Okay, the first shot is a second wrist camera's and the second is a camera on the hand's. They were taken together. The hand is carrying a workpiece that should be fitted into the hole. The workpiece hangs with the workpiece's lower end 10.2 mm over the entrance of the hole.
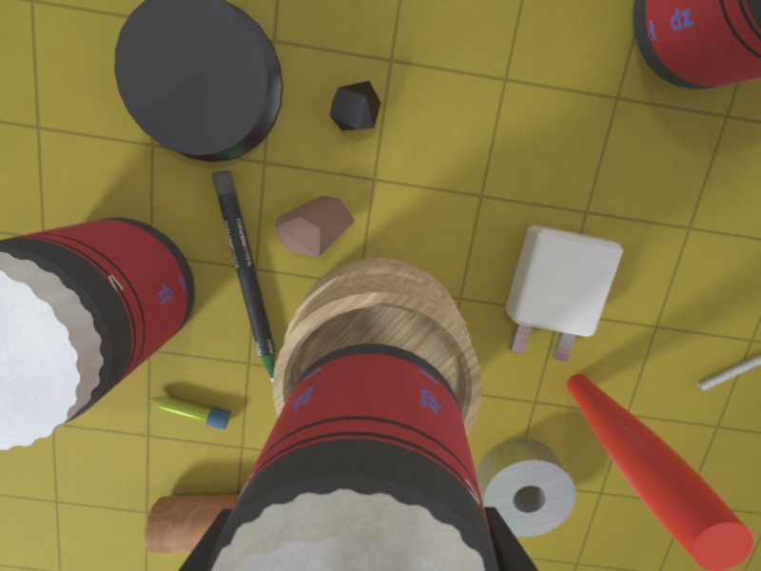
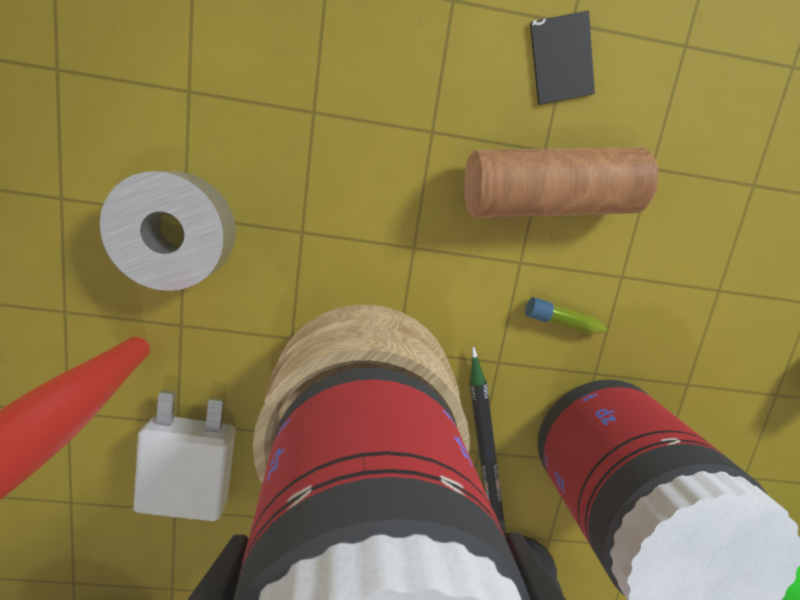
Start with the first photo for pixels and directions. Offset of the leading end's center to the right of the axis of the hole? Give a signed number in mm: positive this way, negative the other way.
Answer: -1.5
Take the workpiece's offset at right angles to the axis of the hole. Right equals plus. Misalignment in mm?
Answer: -1.5 mm
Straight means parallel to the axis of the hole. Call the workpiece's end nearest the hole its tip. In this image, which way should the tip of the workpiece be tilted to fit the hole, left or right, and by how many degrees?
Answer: Left, 3 degrees
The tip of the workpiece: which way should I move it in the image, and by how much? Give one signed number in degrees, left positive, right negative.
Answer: 3°
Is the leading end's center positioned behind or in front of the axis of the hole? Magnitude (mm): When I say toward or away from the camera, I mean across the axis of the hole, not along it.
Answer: Behind, 6.9 mm
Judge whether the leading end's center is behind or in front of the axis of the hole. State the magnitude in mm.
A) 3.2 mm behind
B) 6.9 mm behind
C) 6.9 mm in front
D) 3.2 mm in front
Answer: B
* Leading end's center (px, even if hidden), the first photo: (373, 422)
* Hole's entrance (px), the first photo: (377, 393)
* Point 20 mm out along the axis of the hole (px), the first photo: (377, 421)
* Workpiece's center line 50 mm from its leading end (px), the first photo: (361, 524)
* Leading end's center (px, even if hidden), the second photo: (366, 449)
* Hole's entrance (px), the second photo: (363, 450)
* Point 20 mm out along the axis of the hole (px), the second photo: (362, 484)
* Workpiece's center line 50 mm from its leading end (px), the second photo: (376, 562)
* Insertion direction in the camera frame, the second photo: [-0.07, -0.26, 0.96]
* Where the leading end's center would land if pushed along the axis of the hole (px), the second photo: (367, 434)
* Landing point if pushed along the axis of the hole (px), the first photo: (373, 408)
